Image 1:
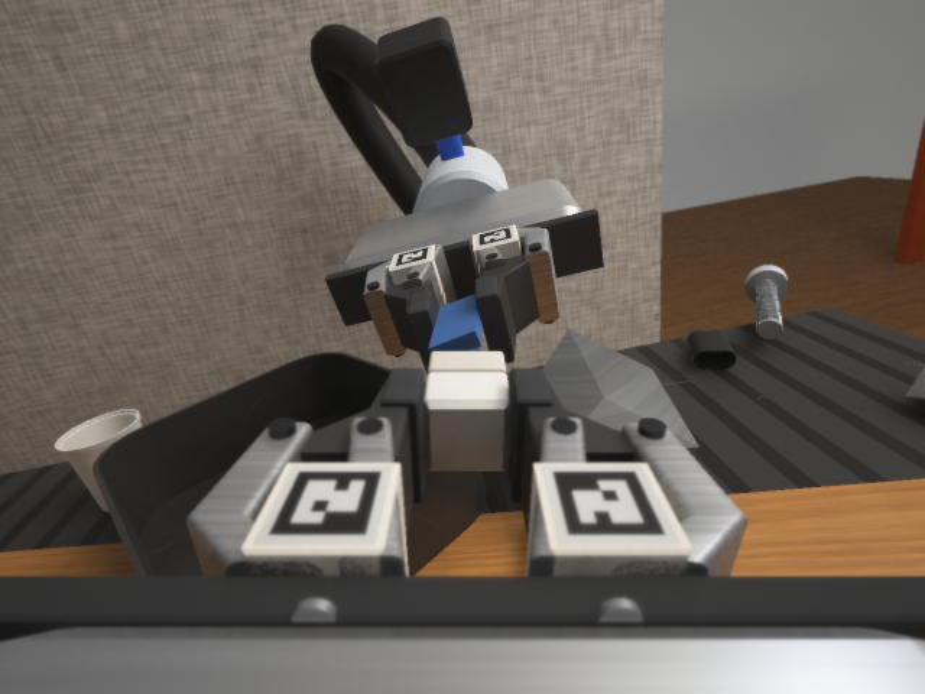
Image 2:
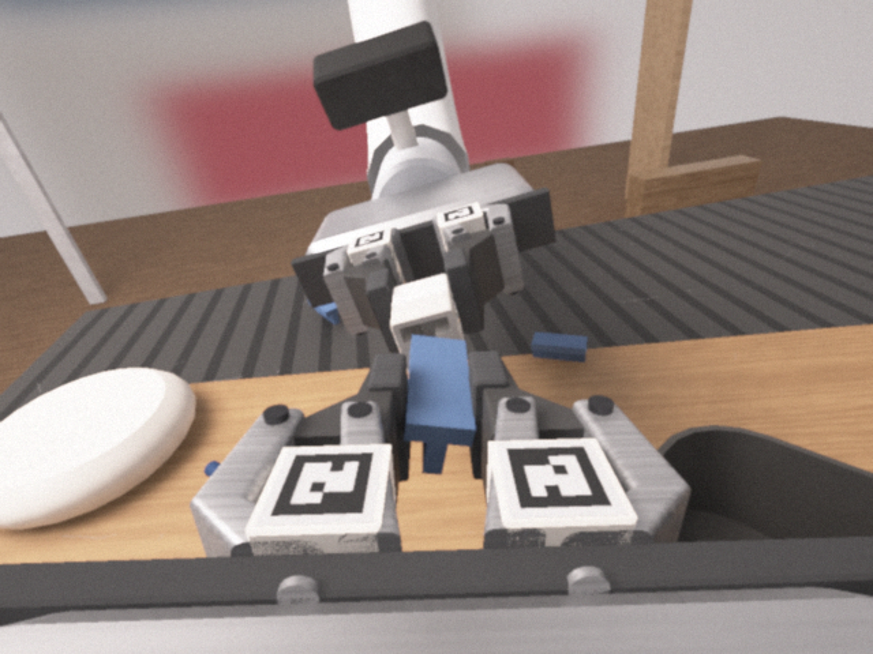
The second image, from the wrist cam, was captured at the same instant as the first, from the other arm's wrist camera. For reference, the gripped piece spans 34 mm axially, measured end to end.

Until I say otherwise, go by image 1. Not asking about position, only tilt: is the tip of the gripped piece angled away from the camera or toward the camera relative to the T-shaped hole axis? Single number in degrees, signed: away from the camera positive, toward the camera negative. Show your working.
Tip at (461, 360)
30 mm back along its center line: (465, 322)
If it were straight, that would be at (462, 322)
The difference has a component of 0.1 px toward the camera
At about 2.72 px/mm, that's 0.1 / 2.72 = 0.0 mm
Its rear end leans asin(0.0 / 30) = 0° that way
=> 0

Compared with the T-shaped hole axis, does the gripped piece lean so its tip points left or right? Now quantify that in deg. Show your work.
Tip at (461, 360)
30 mm back along its center line: (465, 322)
If it were straight, that would be at (462, 322)
The difference has a component of 3.2 px right
At about 2.91 px/mm, that's 3.2 / 2.91 = 1.1 mm
Its rear end leans asin(1.1 / 30) = 2° that way, so its tip points left
=> 2° left

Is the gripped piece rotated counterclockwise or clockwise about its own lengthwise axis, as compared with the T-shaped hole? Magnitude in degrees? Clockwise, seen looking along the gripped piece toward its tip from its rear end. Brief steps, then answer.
Across its tip, its midline runs from (439, 369) to (484, 352)
Matched to the T-shaped hole, that would run from (436, 360) to (486, 361)
So it's rolled about 23° clockwise
=> 23° clockwise

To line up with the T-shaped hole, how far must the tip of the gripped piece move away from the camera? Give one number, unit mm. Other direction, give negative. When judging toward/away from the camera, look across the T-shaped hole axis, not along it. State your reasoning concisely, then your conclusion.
Image 1: tip at (461, 360), T-shaped hole at (467, 382)
Image 2: tip at (435, 359), T-shaped hole at (429, 343)
Let g be the gap along the axis, d the offset away from image 1's camera, and s the offset to the right in image 1
s ≈ -1.6 mm
In image 1 it looks 6.2 mm out along the axis: 0.48 g - 0.88 d - 0.01 s = 6.2
In image 2 it looks 4.6 mm out along the axis: 0.54 g + 0.82 d + 0.2 s = 4.6
Solving: g = 10.8 mm, d = -1.1 mm
=> 1.1
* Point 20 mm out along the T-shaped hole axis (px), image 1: (467, 350)
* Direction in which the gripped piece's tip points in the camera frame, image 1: [-0.04, 0.42, -0.90]
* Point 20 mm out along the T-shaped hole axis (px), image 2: (432, 384)
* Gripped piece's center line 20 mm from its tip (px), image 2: (435, 407)
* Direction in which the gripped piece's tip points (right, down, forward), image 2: [-0.02, -0.53, 0.85]
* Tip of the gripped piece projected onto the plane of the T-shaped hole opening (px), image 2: (433, 338)
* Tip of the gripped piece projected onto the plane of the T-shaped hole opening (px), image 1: (461, 378)
